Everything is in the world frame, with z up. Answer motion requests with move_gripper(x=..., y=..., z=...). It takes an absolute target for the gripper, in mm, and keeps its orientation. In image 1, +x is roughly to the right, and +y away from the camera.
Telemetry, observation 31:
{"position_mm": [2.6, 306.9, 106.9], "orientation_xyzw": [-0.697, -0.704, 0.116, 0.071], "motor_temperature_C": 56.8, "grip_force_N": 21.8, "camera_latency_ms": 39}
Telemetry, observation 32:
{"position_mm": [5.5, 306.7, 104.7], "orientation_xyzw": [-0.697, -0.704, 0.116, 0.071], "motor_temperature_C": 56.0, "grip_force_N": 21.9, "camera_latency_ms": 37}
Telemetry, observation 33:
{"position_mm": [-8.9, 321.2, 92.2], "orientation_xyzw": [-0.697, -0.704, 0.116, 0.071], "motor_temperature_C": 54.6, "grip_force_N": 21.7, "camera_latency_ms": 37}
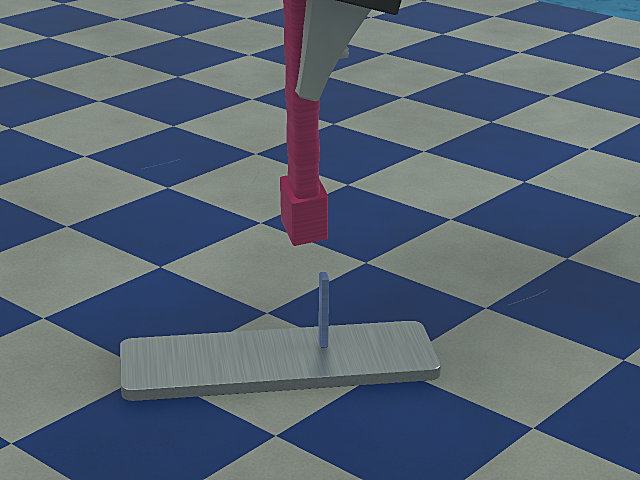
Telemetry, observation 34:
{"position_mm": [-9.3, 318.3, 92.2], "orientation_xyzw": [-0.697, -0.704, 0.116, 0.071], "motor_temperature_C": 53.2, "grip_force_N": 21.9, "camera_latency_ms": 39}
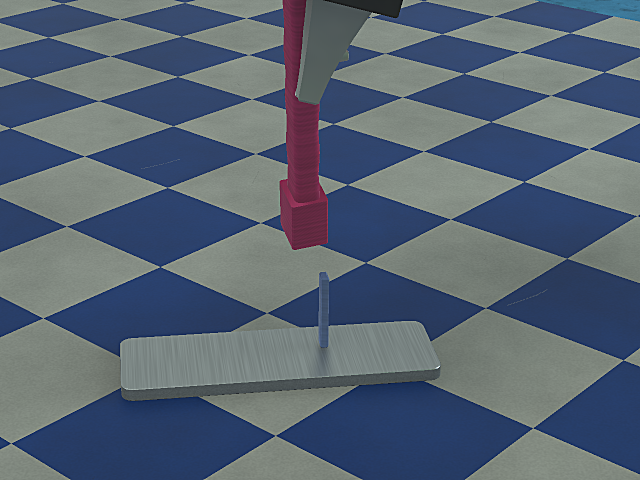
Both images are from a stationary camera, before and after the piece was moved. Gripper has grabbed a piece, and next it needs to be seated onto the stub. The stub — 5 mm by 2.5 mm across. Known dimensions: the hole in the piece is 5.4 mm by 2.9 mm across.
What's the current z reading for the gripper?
92.2
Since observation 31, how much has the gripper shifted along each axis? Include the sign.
[-11.9, 11.4, -14.7]
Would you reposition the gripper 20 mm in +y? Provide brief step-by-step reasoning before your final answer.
Now at [-9.3, 318.3, 92.2]
Move by [0.0, 20.0, 0.0]
x: -9.3 + 0.0 = -9.3
y: 318.3 + 20.0 = 338.3
z: 92.2 + 0.0 = 92.2
Final answer: move_gripper(x=-9.3, y=338.3, z=92.2)
